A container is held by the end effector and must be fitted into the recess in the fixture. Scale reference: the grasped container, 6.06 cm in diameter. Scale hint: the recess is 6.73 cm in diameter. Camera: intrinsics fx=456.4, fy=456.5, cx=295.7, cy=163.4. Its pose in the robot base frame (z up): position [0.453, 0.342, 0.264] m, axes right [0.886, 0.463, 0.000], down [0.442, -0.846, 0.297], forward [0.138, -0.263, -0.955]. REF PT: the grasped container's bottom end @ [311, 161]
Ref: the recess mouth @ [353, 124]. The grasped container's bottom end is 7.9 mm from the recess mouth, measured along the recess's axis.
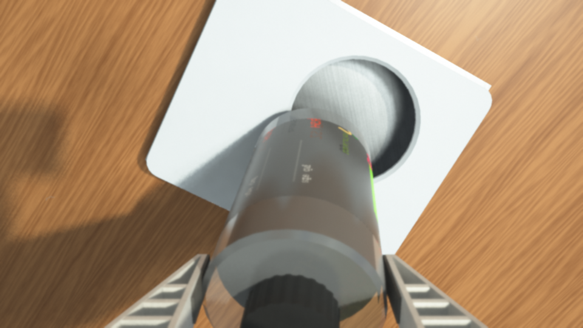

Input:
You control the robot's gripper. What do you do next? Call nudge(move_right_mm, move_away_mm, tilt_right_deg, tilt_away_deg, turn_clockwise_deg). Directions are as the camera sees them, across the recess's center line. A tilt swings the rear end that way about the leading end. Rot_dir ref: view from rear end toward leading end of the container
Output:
nudge(26.3, -10.4, 8, -8, 0)

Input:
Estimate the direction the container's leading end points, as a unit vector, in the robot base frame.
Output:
[0.00, 0.20, -0.98]

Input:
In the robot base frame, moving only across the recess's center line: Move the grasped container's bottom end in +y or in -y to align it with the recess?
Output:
+y

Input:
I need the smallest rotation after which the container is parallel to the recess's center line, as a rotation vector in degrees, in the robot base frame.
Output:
[-12, 0, 0]

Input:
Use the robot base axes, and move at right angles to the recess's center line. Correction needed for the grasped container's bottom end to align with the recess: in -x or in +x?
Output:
+x

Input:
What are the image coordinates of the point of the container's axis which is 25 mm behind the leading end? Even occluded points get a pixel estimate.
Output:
[308, 185]

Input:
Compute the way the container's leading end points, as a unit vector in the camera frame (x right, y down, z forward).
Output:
[0.09, -0.46, 0.88]

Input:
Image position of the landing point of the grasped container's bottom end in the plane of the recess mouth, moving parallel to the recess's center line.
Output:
[311, 156]

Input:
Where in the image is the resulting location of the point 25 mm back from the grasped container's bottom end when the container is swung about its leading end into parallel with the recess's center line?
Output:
[313, 176]

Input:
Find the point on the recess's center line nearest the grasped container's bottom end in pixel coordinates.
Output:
[355, 127]

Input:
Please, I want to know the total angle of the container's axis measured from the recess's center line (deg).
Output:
12
